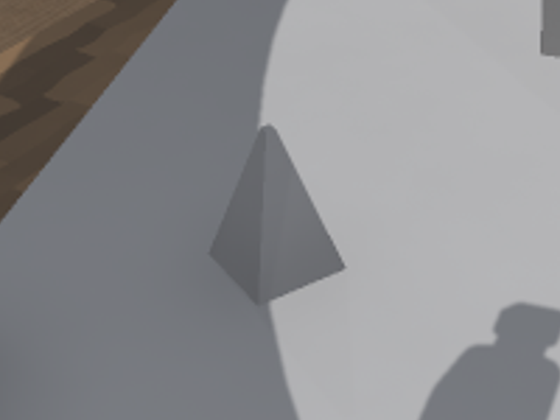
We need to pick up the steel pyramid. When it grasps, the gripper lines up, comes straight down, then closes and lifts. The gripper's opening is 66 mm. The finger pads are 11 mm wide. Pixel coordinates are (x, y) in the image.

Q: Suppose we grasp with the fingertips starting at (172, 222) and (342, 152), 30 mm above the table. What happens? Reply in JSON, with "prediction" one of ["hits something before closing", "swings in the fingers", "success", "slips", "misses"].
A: {"prediction": "success"}
